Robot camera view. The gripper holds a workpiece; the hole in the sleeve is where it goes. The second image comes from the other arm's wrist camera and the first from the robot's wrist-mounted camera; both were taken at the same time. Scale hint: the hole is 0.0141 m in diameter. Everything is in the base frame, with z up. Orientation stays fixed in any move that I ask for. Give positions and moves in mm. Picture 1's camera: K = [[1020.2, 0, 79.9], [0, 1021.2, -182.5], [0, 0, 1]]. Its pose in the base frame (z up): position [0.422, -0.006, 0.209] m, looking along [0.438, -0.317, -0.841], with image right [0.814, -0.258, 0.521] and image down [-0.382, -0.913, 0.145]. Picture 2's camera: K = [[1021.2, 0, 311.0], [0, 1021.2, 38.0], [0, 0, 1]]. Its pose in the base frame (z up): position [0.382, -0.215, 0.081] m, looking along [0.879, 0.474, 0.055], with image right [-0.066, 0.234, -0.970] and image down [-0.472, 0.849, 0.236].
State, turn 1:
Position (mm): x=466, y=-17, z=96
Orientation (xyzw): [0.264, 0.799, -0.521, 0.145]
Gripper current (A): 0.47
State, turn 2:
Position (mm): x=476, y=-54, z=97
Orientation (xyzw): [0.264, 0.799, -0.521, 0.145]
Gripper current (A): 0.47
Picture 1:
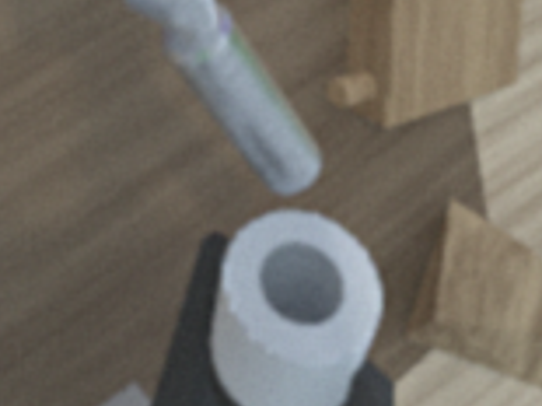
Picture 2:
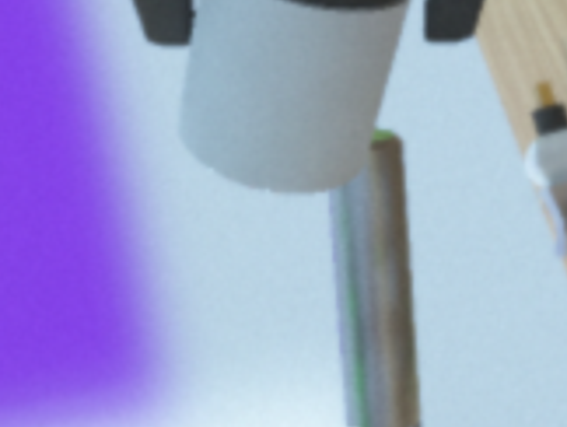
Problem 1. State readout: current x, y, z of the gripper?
x=476, y=-54, z=97
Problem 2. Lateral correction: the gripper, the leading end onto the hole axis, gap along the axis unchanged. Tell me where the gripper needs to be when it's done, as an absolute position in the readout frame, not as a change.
x=465, y=-60, z=111
